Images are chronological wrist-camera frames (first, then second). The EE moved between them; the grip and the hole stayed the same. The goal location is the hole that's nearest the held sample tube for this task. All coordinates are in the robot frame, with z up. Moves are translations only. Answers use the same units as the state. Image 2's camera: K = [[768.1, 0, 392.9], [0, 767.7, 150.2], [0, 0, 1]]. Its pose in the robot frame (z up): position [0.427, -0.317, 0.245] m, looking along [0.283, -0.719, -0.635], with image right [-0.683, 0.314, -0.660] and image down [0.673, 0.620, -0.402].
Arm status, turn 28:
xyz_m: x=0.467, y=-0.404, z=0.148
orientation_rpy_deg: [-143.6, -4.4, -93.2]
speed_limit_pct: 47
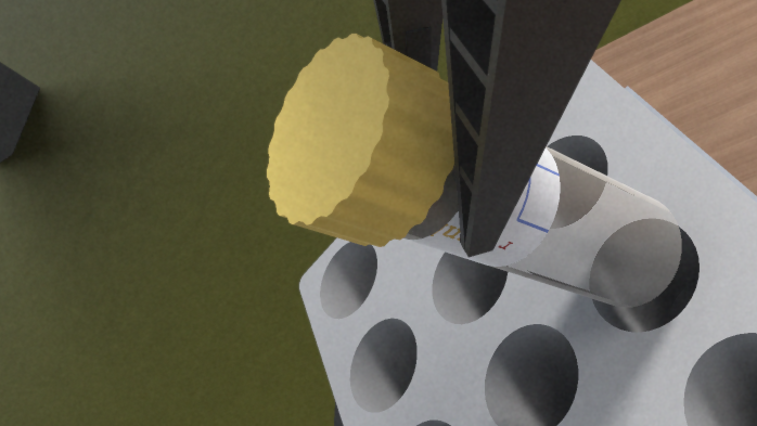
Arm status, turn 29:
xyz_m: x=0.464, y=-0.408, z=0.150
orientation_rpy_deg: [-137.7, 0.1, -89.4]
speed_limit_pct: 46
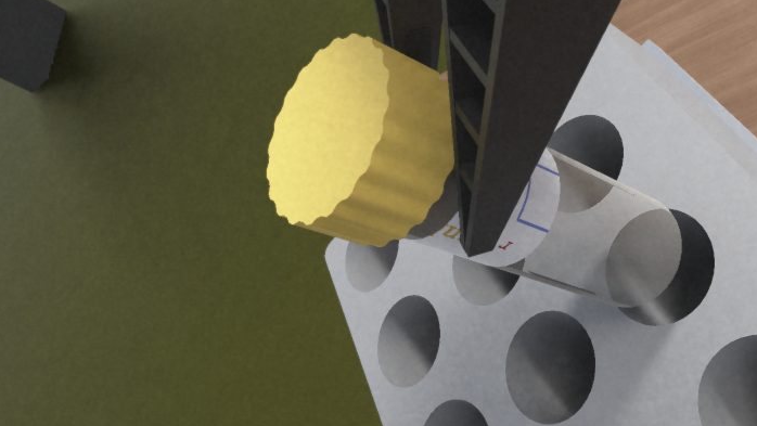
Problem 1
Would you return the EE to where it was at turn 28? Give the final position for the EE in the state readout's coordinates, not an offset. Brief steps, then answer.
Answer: Now at x=0.464, y=-0.408, z=0.150
Move by x=0.003, y=0.004, z=-0.002
x: 0.464 + 0.003 = 0.467
y: -0.408 + 0.004 = -0.404
z: 0.150 - 0.002 = 0.148
So: x=0.467, y=-0.404, z=0.148

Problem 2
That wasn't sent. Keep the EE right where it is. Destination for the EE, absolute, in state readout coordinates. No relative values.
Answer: x=0.464, y=-0.408, z=0.150

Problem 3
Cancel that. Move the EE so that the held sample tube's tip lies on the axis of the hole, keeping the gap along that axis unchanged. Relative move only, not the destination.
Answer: x=0.000, y=0.002, z=0.000
